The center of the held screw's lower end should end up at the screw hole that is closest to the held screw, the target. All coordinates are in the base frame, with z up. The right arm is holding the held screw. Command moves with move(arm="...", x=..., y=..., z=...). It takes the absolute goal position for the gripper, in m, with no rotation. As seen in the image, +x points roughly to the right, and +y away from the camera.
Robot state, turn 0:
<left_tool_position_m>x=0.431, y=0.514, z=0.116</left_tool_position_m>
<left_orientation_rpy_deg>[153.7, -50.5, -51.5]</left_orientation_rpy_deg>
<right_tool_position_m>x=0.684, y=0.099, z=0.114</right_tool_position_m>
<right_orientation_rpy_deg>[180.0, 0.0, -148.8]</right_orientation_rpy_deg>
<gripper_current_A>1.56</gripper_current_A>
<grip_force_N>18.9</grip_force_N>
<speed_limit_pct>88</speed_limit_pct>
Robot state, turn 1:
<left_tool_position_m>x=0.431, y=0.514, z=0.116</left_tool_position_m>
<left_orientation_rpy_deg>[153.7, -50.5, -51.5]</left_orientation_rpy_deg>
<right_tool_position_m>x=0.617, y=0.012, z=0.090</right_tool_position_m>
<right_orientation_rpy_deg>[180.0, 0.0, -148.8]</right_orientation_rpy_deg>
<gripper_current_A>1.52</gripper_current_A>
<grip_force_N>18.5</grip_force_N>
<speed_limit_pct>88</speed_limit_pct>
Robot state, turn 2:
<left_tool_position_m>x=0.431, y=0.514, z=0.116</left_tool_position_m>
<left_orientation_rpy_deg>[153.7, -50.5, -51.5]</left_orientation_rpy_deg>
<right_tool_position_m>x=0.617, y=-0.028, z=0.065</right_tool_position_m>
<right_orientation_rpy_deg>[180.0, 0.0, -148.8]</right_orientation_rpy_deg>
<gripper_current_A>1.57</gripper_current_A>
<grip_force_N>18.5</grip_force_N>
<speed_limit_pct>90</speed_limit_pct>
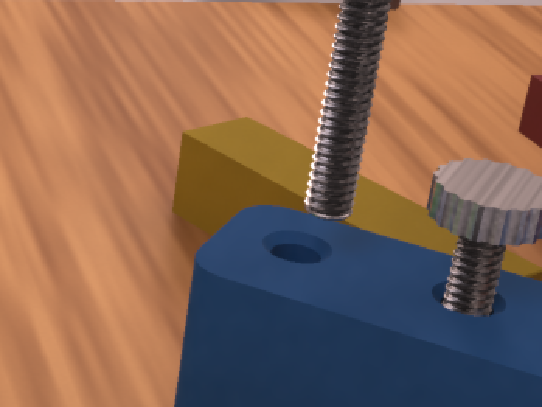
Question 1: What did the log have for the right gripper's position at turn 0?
x=0.684, y=0.099, z=0.114

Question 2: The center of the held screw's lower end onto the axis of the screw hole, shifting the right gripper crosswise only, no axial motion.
move(arm="right", x=0.614, y=-0.025, z=0.065)
